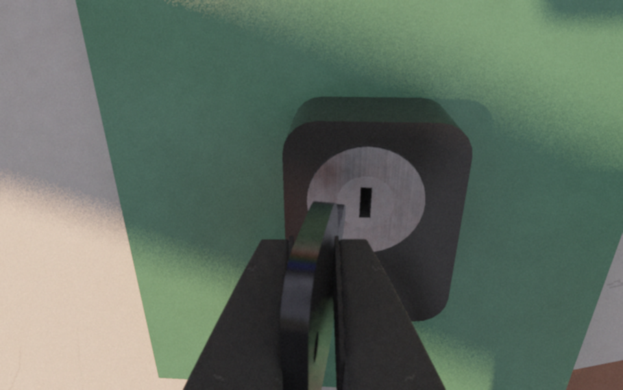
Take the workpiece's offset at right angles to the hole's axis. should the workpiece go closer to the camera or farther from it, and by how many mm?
farther from the camera, 2.0 mm
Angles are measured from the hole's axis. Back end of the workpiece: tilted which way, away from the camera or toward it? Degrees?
Toward the camera, 2°
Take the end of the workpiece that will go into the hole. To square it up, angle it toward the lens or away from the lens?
Toward the lens
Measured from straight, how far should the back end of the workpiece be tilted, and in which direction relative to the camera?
2°, away from the camera
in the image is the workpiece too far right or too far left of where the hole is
too far left
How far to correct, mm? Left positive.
-5.9 mm
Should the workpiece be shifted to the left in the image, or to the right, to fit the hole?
It should be shifted to the right.
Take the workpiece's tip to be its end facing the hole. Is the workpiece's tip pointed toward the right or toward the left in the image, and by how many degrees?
Toward the right, 6°
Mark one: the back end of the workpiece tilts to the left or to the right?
left
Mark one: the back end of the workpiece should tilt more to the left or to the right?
right
